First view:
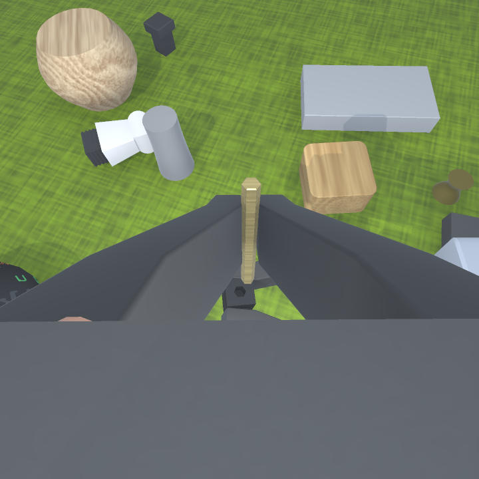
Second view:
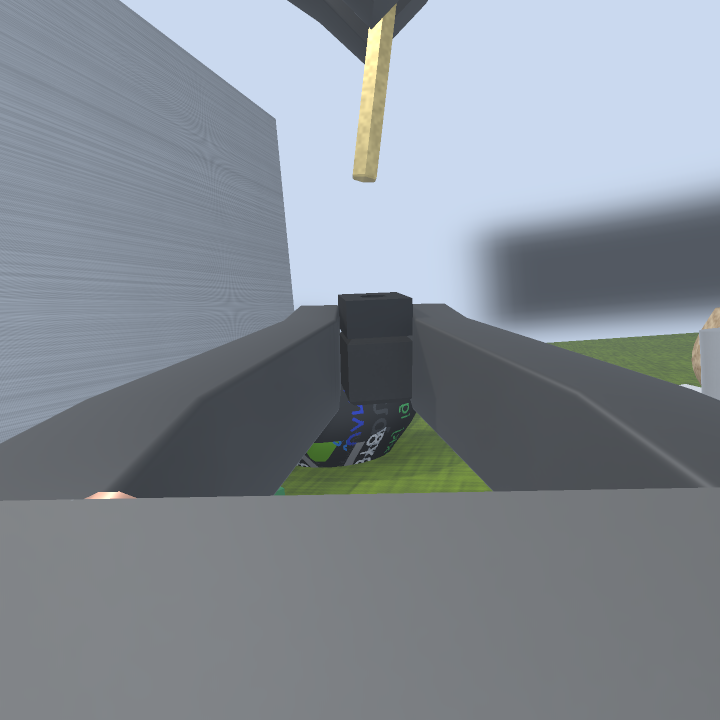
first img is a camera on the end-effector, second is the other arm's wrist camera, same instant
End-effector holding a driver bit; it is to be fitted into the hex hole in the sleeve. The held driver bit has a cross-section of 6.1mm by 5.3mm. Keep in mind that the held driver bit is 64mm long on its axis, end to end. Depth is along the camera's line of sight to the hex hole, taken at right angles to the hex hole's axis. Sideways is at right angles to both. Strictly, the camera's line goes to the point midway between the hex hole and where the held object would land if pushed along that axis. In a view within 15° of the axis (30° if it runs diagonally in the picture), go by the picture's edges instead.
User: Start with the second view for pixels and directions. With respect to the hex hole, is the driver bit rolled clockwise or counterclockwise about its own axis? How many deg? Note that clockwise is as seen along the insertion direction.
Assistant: 7 degrees clockwise
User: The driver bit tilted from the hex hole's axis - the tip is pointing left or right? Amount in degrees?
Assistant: 8 degrees left
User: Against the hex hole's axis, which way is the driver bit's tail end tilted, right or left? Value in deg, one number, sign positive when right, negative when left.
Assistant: +8
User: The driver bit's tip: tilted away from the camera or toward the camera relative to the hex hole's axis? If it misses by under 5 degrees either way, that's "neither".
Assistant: Toward
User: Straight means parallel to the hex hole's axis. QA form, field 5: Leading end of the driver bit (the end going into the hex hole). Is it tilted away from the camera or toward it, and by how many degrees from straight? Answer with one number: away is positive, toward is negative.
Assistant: -7°
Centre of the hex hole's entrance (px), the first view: [240, 291]
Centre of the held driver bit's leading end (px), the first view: [247, 279]
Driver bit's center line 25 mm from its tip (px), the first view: [248, 250]
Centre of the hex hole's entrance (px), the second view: [373, 296]
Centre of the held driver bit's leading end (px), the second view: [364, 179]
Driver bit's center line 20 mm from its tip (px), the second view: [374, 86]
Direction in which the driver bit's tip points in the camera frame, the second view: [-0.11, 0.99, 0.07]
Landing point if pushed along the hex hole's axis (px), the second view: [366, 296]
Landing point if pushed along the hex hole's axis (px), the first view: [240, 294]
